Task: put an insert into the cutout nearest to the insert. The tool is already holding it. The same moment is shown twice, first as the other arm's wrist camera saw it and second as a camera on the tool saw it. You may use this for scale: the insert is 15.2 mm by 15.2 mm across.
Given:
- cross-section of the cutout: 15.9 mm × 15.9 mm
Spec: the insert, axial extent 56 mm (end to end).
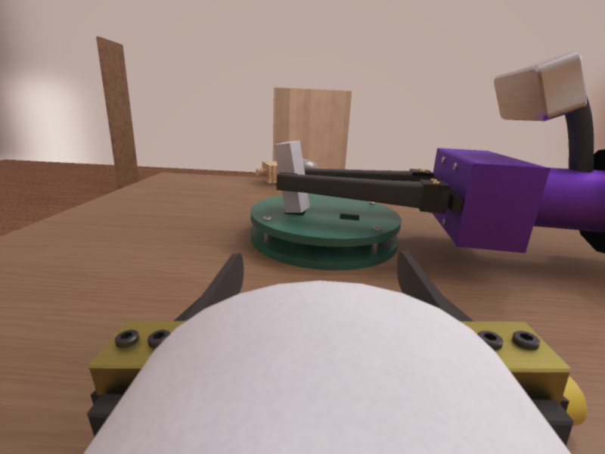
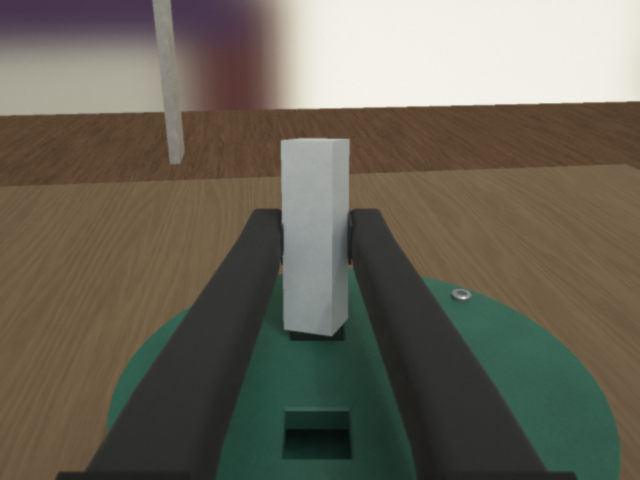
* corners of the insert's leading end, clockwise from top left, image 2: (283, 329), (302, 312), (347, 318), (331, 336)
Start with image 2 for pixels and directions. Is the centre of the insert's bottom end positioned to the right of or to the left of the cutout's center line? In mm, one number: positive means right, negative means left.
0
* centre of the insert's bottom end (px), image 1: (297, 209)
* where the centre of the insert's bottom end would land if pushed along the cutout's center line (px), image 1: (297, 212)
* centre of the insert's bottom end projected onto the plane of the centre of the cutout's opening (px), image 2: (316, 329)
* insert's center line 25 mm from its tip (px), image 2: (316, 244)
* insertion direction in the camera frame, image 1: [-0.05, 0.94, 0.33]
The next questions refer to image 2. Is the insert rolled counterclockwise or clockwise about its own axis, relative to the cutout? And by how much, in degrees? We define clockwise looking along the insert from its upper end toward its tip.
21° clockwise
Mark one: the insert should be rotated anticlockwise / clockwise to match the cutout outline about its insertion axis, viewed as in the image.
anticlockwise
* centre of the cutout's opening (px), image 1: (295, 211)
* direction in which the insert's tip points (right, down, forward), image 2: [0.00, 0.98, 0.20]
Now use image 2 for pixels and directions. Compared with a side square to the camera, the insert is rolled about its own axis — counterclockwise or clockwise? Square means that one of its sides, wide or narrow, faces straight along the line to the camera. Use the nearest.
clockwise
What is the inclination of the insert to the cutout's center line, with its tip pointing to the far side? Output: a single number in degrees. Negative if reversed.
-11
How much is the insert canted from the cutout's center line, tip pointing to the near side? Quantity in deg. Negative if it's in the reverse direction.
11
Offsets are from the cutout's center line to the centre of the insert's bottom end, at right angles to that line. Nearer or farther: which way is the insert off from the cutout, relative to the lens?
Nearer
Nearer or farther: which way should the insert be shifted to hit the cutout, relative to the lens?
Farther
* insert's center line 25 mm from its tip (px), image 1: (293, 180)
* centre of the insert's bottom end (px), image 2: (316, 323)
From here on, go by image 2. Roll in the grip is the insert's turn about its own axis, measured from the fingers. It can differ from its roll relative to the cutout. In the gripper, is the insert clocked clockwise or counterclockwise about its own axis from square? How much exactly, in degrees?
21° clockwise
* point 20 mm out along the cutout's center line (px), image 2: (316, 268)
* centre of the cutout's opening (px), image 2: (316, 325)
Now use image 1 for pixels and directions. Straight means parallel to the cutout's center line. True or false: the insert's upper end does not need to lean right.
false
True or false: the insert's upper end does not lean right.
true
